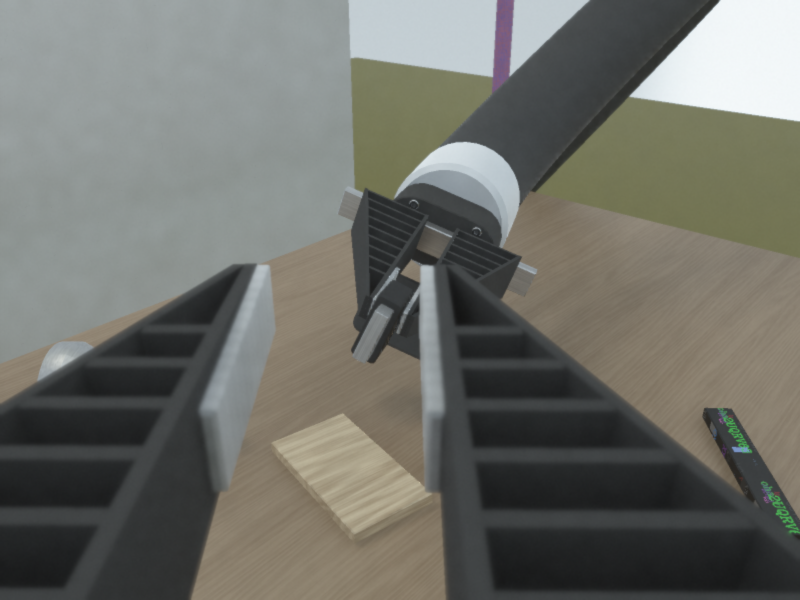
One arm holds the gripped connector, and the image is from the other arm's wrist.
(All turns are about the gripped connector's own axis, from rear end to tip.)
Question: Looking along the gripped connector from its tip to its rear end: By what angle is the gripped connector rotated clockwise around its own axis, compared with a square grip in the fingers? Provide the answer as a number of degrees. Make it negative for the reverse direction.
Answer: 4
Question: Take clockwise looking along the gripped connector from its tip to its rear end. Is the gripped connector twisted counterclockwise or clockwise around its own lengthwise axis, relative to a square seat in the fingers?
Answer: Clockwise
